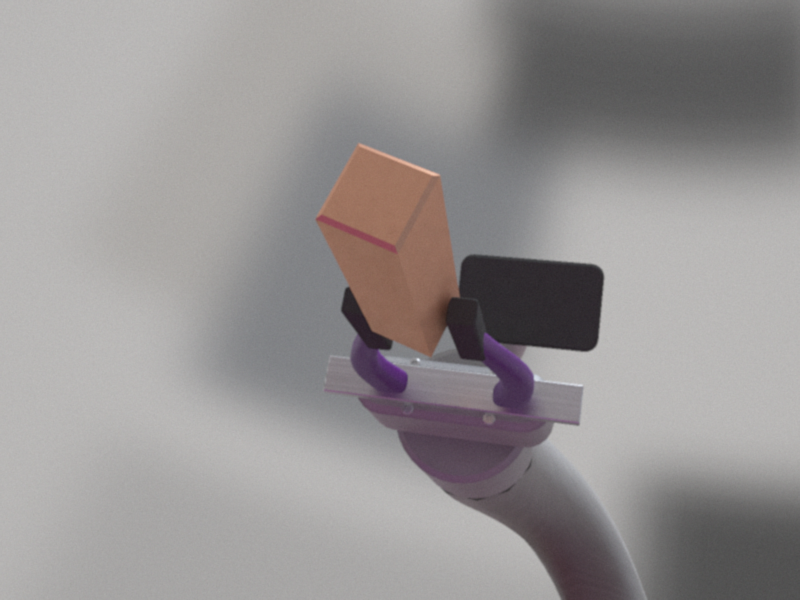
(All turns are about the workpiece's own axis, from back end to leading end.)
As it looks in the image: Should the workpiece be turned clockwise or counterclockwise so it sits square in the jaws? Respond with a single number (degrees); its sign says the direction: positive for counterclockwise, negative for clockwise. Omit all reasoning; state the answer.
17
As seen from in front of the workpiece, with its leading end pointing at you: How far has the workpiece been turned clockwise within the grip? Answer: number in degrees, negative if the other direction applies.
17
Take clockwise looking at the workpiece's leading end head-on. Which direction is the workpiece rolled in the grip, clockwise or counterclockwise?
clockwise
